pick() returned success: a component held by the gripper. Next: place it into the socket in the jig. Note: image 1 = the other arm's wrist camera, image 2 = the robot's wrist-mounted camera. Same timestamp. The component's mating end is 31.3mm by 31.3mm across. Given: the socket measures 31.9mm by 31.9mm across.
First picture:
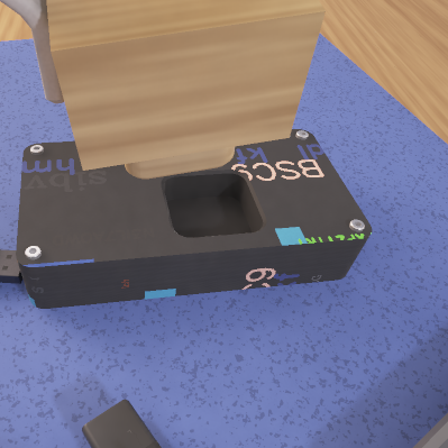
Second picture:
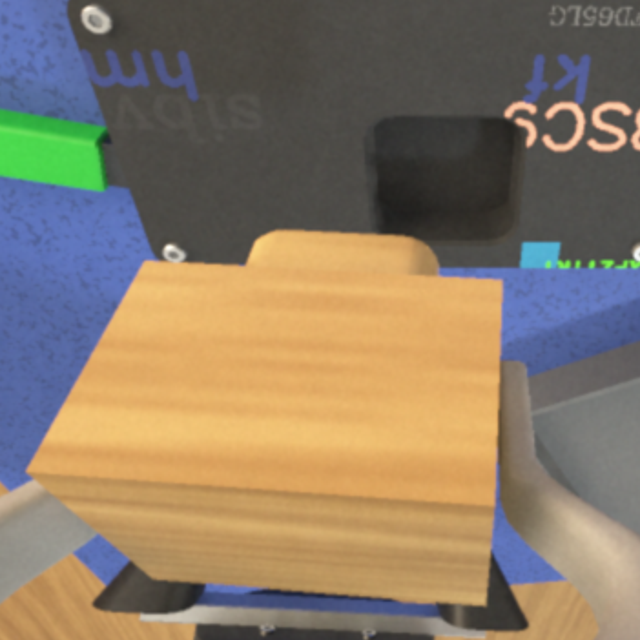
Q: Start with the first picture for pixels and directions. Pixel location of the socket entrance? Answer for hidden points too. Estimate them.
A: [211, 201]
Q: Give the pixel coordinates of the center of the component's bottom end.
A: [172, 136]
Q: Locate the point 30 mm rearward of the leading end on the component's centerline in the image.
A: [171, 40]
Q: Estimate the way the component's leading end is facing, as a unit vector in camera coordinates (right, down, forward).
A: [0.04, 0.50, 0.86]
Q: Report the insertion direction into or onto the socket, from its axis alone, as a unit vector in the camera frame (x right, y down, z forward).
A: [-0.04, 0.63, 0.77]
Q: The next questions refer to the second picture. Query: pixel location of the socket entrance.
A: [445, 185]
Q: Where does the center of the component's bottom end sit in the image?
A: [354, 290]
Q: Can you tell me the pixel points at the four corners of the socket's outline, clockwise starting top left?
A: [366, 119], [524, 120], [512, 242], [375, 243]
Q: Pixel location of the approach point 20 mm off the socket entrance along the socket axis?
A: [446, 243]
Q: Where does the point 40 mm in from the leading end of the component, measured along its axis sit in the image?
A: [299, 517]
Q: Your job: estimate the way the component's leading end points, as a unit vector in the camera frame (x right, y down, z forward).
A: [0.07, -0.72, 0.69]
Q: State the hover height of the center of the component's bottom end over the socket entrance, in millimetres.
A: 29.8 mm
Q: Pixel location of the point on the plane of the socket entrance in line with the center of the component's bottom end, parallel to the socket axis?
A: [368, 196]
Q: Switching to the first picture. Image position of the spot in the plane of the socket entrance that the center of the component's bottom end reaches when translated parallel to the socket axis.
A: [167, 210]
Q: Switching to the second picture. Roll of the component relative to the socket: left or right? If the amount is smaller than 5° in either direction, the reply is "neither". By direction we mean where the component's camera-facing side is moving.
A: neither
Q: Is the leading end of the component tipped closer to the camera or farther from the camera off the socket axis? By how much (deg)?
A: closer, 8.7°
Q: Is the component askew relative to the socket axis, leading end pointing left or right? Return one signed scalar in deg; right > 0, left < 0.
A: 5.2
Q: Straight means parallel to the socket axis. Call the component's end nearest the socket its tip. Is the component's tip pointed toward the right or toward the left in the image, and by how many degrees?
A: Toward the right, 5.2°
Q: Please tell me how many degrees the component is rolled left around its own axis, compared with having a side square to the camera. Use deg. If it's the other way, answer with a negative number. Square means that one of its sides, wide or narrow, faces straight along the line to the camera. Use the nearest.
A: 15.5
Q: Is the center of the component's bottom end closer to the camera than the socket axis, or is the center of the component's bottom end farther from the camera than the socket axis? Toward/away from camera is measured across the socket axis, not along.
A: farther
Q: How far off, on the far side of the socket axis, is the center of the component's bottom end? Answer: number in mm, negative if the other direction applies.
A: 4.3
